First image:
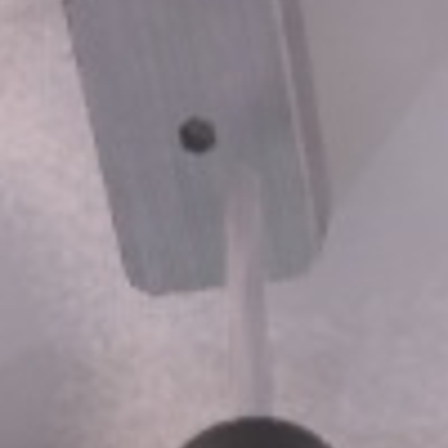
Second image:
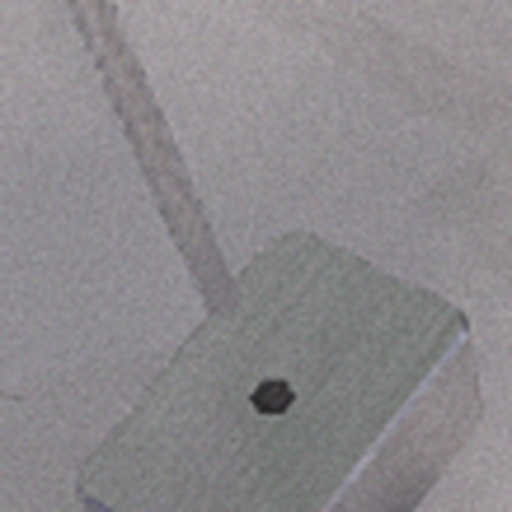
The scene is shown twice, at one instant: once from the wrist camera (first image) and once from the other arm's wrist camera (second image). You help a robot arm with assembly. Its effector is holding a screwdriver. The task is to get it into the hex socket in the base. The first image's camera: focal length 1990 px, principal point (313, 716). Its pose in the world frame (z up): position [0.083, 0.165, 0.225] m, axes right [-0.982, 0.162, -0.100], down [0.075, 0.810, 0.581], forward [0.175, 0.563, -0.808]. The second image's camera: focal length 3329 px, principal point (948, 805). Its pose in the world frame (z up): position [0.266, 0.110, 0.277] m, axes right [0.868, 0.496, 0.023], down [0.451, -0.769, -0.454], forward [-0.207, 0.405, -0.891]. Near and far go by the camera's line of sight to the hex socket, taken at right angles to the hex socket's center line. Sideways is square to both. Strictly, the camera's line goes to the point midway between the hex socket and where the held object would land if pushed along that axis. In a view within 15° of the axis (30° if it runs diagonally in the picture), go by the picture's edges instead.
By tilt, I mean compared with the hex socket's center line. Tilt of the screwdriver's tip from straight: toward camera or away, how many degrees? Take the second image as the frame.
Toward, 6°
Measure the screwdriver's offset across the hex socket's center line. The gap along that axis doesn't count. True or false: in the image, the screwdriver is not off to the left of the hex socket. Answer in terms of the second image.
False
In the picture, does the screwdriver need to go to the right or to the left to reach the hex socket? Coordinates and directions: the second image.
It needs to go to the right.
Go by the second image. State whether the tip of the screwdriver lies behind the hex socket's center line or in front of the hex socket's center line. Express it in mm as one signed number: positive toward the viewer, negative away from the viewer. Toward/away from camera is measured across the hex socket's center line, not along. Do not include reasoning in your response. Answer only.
-5.7
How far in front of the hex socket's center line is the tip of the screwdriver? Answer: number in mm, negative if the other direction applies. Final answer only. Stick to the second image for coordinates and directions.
-5.7
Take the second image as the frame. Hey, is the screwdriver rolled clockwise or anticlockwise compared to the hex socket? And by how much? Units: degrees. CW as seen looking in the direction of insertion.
Unclear from this view: somewhere between 6 degrees clockwise and 24 degrees anticlockwise. A closer look or another angle would help.
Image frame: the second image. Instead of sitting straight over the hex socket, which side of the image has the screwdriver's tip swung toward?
Right
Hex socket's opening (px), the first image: (197, 136)
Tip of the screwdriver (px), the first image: (241, 178)
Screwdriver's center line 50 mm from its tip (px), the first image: (250, 382)
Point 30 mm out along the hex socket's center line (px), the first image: (151, 243)
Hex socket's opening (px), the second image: (272, 397)
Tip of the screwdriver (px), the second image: (223, 303)
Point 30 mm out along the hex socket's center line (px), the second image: (217, 201)
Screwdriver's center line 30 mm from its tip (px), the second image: (122, 75)
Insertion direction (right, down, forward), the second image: [-0.02, 0.45, 0.89]
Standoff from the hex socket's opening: 8.2 mm
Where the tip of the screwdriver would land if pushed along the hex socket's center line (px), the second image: (238, 354)
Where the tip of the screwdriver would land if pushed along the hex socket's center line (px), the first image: (251, 150)
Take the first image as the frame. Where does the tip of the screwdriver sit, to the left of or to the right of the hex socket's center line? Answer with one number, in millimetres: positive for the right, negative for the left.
6.0
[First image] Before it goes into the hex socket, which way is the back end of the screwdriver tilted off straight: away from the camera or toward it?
The back end is tilted 4° toward the camera.
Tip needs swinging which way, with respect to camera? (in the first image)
Toward the camera.
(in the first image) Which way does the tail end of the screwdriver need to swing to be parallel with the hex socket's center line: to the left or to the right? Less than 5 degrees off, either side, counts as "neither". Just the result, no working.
Left
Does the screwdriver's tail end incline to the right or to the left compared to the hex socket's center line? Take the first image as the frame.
Right
